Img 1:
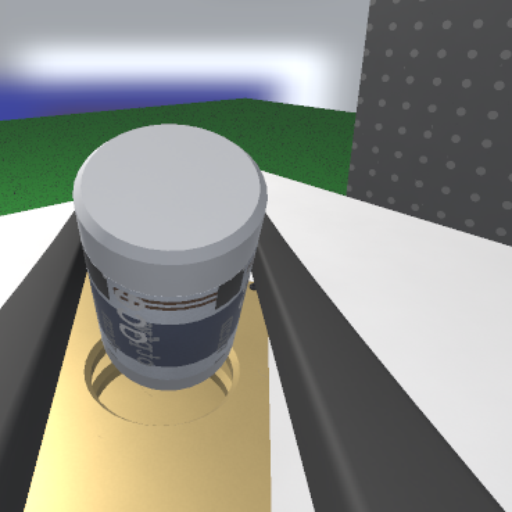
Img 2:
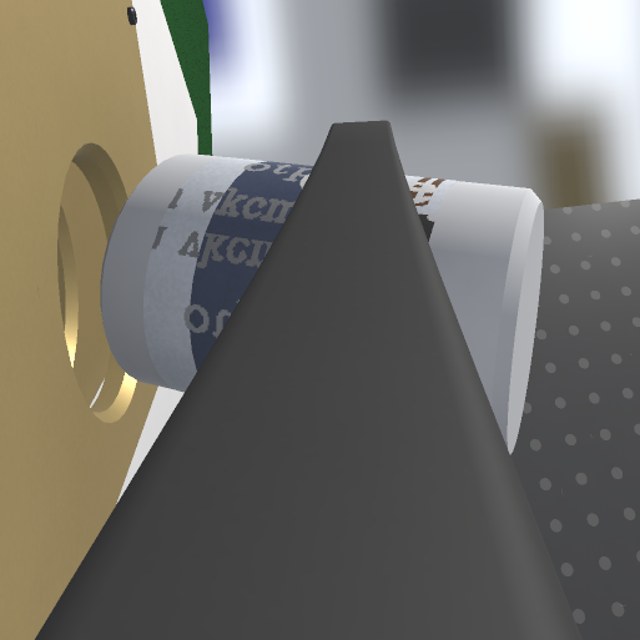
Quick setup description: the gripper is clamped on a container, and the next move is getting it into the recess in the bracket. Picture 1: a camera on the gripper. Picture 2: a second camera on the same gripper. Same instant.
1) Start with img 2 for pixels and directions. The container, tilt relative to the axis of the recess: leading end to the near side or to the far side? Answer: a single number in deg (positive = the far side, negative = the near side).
+24
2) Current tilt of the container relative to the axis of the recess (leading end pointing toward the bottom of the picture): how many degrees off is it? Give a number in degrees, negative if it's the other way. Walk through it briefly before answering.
Leading end at [172, 265]
50 mm back along its center line: [417, 306]
If it were straight, that would be at [421, 237]
The difference has a component of 63.3 px toward the bottom of the picture
At about 5.33 px/mm, that's 63.3 / 5.33 = 11.9 mm
Its tail end leans asin(11.9 / 50) = 14° that way, so its leading end points toward the top of the picture
Final answer: -14
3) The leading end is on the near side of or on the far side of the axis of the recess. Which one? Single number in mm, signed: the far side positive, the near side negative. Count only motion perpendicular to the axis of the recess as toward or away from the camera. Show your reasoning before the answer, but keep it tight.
Img 2: leading end at [172, 265], recess at [108, 279]
Img 1: leading end at [168, 324], recess at [162, 362]
Let g be the gap along the axis, d the offset away from img 2's camera, and s the offset downward in img 2
s ≈ -1.2 mm
In img 2 it looks 11.9 mm out along the axis: 0.96 g + 0.27 d = 11.9
In img 1 it looks 2.1 mm across the axis (right is positive): 0.51 d + 0.86 s = 2.1
Solving: g = 10.7 mm, d = 6.1 mm
Final answer: +6.1
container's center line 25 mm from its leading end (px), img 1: [168, 283]
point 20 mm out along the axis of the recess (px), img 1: [161, 310]
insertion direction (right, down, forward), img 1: [0.00, 0.96, 0.29]
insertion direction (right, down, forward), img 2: [-0.99, 0.10, -0.10]
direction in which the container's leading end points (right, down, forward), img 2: [-0.94, -0.10, 0.32]
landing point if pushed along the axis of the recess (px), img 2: [116, 272]
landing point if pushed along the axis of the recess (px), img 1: [168, 350]
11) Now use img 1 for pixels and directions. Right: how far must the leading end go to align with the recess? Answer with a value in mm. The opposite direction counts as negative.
-2.0
